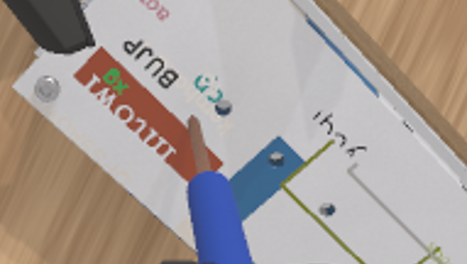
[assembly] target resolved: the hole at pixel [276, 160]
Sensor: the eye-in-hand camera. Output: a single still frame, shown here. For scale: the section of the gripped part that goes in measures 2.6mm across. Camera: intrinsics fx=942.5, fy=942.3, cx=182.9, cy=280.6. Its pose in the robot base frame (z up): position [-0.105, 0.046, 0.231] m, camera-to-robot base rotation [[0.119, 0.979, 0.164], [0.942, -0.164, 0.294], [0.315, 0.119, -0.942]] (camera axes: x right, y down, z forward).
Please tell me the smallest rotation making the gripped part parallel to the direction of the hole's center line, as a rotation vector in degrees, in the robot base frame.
[6, 0, -3]
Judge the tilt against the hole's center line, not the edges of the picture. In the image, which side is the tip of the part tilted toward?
Left
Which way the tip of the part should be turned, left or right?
It should be turned to the right.
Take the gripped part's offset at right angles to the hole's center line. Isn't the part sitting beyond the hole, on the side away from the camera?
No
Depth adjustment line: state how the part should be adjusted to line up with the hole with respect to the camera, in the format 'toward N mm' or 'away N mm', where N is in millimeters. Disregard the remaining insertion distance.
away 10 mm
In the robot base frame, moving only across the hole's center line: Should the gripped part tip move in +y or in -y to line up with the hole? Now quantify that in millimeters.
+y, 17 mm
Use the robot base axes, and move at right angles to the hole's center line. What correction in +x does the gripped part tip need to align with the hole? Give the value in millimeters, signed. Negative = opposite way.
12
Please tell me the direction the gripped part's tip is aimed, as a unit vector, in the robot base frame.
[-0.36, 0.27, -0.89]
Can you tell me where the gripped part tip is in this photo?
(191, 115)
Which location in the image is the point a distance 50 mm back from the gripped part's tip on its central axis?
(215, 220)
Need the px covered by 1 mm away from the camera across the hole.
4.3
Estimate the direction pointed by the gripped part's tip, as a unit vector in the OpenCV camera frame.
[-0.07, -0.50, 0.86]
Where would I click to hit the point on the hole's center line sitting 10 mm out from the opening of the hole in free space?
(278, 179)
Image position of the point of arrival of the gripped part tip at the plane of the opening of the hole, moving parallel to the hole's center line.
(191, 115)
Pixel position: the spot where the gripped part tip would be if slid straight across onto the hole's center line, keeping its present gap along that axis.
(276, 160)
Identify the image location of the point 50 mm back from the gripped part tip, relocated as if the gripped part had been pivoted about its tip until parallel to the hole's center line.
(179, 218)
